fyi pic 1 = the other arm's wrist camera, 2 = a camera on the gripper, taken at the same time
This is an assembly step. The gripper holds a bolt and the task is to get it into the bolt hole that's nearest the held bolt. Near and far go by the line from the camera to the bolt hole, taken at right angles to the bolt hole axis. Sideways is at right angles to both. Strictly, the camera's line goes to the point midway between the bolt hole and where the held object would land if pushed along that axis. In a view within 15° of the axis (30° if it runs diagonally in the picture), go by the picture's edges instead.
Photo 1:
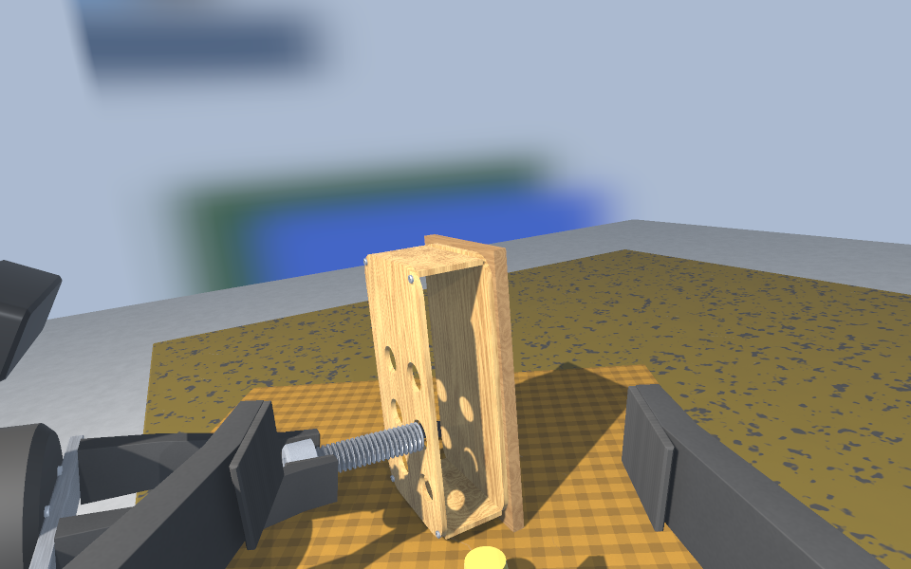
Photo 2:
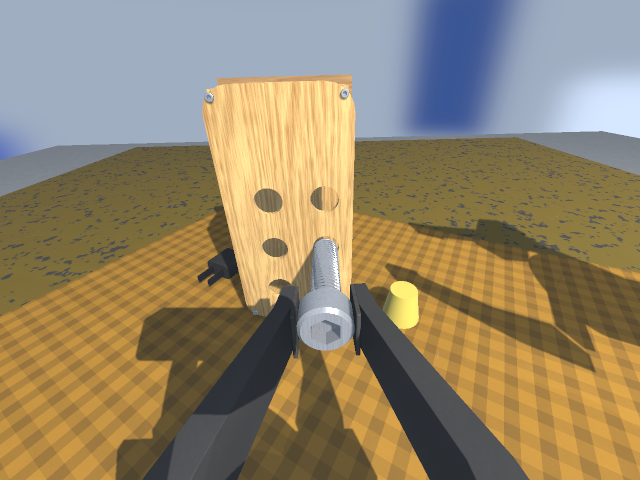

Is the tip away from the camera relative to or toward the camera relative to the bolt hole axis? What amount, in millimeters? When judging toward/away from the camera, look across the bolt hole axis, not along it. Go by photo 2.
0.7 mm away
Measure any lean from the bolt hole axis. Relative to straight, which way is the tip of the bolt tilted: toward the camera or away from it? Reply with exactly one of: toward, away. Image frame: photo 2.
away
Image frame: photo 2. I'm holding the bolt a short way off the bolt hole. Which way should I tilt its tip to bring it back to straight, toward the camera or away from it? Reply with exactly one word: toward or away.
toward
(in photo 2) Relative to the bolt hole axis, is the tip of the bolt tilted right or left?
right
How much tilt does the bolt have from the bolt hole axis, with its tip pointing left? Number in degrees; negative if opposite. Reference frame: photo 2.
-2
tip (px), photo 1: [418, 436]
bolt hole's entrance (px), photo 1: [420, 434]
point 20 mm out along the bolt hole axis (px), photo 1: [385, 446]
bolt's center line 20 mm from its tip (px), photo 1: [384, 445]
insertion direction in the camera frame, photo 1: [0.88, -0.18, 0.45]
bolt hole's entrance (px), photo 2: [326, 247]
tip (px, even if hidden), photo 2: [325, 248]
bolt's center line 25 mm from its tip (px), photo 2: [325, 270]
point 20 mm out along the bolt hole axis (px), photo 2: [327, 265]
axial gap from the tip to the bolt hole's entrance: 0.6 mm
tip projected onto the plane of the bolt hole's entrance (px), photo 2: [325, 248]
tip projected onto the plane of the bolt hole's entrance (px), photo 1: [419, 435]
